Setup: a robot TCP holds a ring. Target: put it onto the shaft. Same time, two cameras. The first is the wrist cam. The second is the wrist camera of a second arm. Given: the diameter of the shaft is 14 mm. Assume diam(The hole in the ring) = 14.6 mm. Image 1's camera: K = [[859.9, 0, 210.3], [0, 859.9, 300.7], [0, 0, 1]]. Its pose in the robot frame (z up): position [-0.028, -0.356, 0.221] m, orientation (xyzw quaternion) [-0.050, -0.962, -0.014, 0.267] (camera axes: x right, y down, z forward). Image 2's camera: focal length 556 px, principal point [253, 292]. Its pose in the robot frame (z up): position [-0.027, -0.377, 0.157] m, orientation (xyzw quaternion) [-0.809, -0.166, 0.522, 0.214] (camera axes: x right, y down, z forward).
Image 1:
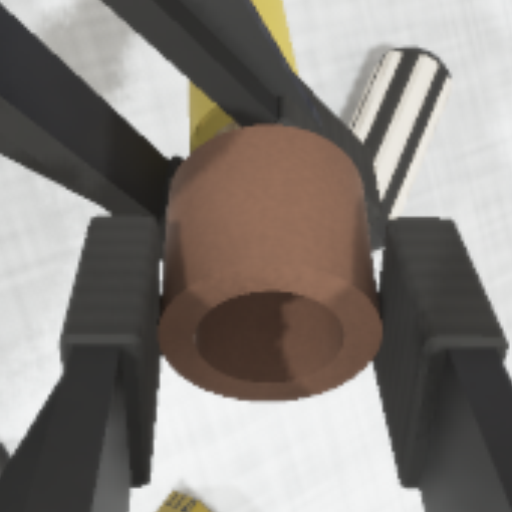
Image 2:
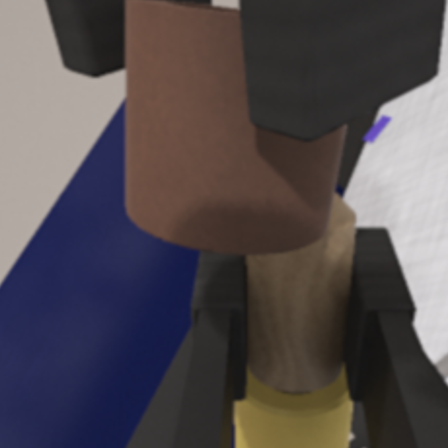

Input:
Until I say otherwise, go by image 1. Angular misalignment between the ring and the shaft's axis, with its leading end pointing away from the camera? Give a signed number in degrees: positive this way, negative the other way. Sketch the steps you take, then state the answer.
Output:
If it were straight, the ring would be seen about 38° from end-on
It's seen about 43° from end-on
Its back end leans 43 - 38 = 5° farther from the camera, so its leading end points closer to the camera
Answer: -5
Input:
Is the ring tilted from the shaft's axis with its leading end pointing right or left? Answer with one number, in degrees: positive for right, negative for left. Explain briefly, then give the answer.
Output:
Leading end at [265, 201]
10 mm back along its center line: [267, 266]
If it were straight, that would be at [273, 260]
The difference has a component of 7.2 px left
At about 9.59 px/mm, that's 7.2 / 9.59 = 0.8 mm
Its back end leans asin(0.8 / 10) = 5° that way, so its leading end points right
Answer: 5
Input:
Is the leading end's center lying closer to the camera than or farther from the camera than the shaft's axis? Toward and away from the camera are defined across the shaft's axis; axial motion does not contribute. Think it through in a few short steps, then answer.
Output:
Image 1: leading end at [265, 201], shaft at [267, 276]
Image 2: leading end at [228, 214], shaft at [301, 198]
Let g be the gap along the axis, d the offset away from image 1's camera, and s the offset to the right in image 1
s ≈ 0.9 mm
In image 1 it looks -8.5 mm out along the axis: 0.68 g + 0.73 d = -8.5
In image 2 it looks -1.9 mm out along the axis: 0.94 g + 0.28 d + 0.18 s = -1.9
Solving: g = 1.8 mm, d = -13.3 mm
Answer: closer
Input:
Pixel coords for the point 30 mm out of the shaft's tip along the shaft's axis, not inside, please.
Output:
[293, 480]
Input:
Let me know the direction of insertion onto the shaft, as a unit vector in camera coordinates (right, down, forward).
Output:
[-0.04, -0.70, 0.72]
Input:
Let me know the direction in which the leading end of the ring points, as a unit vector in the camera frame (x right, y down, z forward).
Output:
[0.02, -0.76, 0.65]
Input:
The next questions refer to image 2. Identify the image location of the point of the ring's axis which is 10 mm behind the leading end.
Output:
[237, 120]
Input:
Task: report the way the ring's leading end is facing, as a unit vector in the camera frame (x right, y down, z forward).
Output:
[-0.11, 0.88, 0.47]
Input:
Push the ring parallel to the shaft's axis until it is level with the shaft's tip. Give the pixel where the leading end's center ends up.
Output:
[228, 229]
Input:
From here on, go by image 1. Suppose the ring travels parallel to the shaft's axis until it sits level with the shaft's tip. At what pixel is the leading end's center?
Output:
[264, 191]
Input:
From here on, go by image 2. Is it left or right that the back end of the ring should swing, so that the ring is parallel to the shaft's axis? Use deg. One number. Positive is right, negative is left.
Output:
-6
